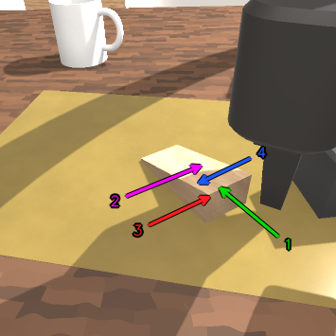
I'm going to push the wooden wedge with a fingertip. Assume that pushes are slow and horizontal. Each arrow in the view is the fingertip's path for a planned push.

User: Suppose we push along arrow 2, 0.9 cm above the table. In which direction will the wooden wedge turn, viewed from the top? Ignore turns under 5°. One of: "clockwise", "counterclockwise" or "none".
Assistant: clockwise
